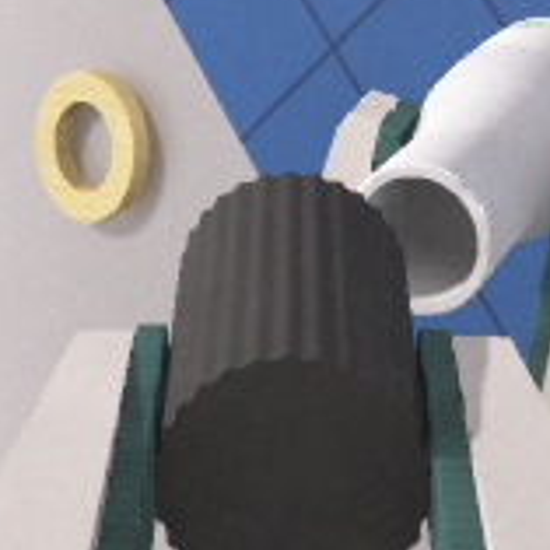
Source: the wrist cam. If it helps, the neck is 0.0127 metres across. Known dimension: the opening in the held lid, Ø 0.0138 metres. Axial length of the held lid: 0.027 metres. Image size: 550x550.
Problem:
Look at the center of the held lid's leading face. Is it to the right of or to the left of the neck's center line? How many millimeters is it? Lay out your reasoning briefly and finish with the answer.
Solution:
Leading end at [292, 277], neck at [416, 239]
Gap along the axis ≈ 14.1 mm
Pushed straight on, it lands at [346, 230]
Its miss has a component of 70.7 px to the left
Scale that way ≈ 11.58 px/mm
Offset = 70.7 / 11.58 = 6.1 mm
=> left, 6.1 mm
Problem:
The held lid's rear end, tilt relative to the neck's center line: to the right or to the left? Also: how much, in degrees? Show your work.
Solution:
Leading end at [292, 277]
20 mm back along its center line: [292, 423]
If it were straight, that would be at [195, 364]
The difference has a component of 89.9 px to the right
At about 14.32 px/mm, that's 89.9 / 14.32 = 6.3 mm
Its rear end leans asin(6.3 / 20) = 18° that way, so its leading end points to the left
=> right, 18 degrees
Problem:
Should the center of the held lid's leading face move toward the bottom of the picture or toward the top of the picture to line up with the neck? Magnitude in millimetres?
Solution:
down, 0.2 mm
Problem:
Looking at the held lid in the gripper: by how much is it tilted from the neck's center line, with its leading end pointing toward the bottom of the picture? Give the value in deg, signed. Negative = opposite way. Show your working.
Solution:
Leading end at [292, 277]
20 mm back along its center line: [292, 423]
If it were straight, that would be at [195, 364]
The difference has a component of 53.7 px toward the bottom of the picture
At about 15.18 px/mm, that's 53.7 / 15.18 = 3.5 mm
Its rear end leans asin(3.5 / 20) = 10° that way, so its leading end points toward the top of the picture
=> -10
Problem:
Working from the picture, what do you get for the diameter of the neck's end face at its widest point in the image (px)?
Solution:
159 px
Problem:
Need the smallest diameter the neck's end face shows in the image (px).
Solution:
142 px
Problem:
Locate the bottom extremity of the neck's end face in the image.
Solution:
[416, 315]
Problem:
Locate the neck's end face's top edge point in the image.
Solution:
[416, 162]
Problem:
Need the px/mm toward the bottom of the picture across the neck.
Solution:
12.1
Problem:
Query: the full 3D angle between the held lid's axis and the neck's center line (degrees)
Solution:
21 degrees
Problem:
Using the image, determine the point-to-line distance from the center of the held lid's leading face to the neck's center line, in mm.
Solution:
6.1 mm
